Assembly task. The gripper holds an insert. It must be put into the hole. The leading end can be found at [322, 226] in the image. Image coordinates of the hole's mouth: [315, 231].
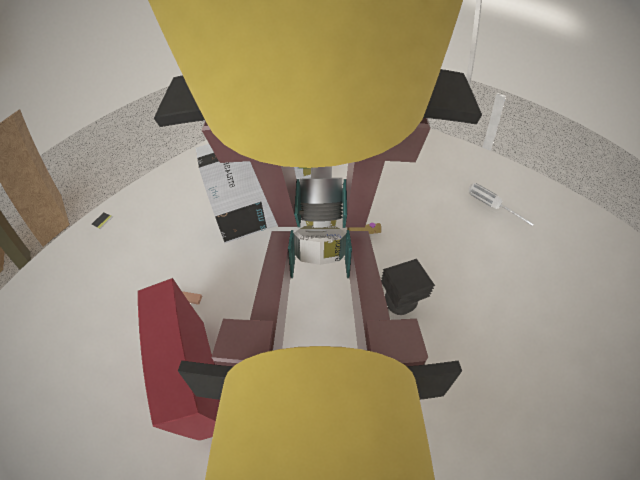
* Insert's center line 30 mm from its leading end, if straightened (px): [322, 179]
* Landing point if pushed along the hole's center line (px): [322, 230]
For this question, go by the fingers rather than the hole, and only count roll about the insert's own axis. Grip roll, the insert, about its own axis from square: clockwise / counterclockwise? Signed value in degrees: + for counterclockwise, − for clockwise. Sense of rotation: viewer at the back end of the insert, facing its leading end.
+30
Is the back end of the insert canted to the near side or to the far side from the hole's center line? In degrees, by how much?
Far side, 4°
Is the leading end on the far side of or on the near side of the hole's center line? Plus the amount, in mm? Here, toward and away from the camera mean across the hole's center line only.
Far side, 1.3 mm
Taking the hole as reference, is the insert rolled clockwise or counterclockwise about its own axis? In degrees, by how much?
Counterclockwise, 28°
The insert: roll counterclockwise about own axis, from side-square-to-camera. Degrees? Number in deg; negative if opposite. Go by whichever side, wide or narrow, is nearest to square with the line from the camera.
+28
